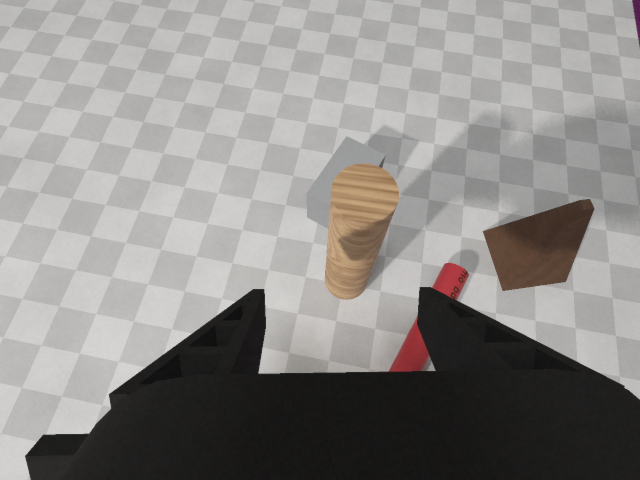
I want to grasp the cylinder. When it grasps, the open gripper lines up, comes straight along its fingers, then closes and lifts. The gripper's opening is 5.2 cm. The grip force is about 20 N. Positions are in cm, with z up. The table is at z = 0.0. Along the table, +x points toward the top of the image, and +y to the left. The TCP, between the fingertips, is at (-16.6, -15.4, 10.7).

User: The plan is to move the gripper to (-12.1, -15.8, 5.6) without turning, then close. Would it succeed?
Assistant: Yes

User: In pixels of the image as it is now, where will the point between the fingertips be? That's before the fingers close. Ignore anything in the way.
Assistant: (341, 243)

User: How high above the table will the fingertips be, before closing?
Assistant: 5.6 cm
